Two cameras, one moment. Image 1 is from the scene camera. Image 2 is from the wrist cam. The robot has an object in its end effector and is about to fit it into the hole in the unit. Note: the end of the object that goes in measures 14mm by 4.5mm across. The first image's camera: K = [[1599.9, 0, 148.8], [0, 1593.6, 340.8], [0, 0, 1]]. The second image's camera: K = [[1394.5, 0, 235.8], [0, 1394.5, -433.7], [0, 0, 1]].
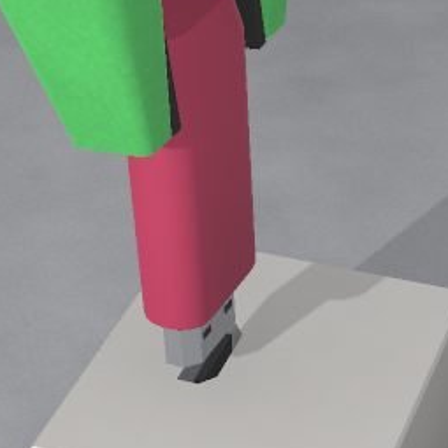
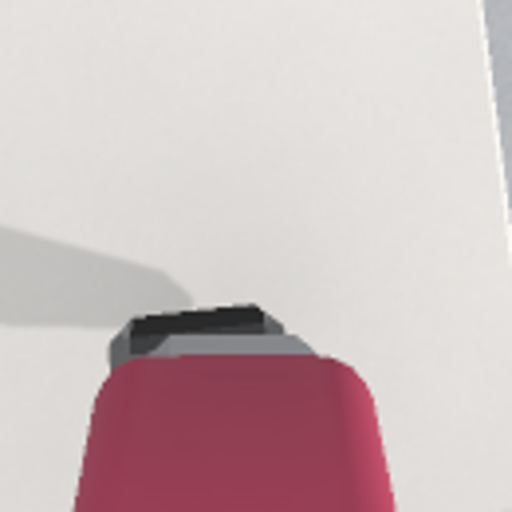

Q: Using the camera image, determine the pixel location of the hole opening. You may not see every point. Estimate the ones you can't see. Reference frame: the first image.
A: (213, 351)
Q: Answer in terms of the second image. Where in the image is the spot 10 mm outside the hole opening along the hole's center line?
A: (191, 402)
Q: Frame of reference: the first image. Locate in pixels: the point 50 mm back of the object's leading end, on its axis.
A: (179, 14)
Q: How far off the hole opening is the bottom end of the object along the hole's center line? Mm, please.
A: 4.7 mm
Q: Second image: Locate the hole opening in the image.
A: (196, 343)
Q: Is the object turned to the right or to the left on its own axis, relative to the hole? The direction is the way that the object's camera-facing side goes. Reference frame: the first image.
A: Left
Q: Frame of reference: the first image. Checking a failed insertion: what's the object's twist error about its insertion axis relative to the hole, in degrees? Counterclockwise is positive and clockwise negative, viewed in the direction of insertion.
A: -6°
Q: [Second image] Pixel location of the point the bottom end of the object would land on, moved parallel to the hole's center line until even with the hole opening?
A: (234, 336)
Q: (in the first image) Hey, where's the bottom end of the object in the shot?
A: (205, 339)
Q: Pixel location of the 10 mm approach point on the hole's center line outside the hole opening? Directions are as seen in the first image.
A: (210, 295)
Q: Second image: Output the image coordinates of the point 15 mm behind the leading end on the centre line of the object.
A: (234, 466)
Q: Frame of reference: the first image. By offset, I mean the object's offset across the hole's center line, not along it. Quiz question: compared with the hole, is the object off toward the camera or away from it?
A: Toward it
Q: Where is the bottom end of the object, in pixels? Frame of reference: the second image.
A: (233, 362)
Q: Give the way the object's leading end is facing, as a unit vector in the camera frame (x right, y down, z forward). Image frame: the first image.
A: [0.08, 0.78, 0.63]
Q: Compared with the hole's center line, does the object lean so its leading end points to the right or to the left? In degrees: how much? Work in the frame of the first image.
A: Right, 1°
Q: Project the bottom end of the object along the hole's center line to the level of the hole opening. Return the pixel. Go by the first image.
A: (206, 365)
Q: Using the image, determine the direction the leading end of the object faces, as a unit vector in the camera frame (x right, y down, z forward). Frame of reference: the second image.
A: [-0.01, 0.09, 1.00]
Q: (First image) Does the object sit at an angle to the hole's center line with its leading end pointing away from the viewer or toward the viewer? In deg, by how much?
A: 0°
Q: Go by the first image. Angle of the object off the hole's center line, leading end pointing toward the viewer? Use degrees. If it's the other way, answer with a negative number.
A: 0
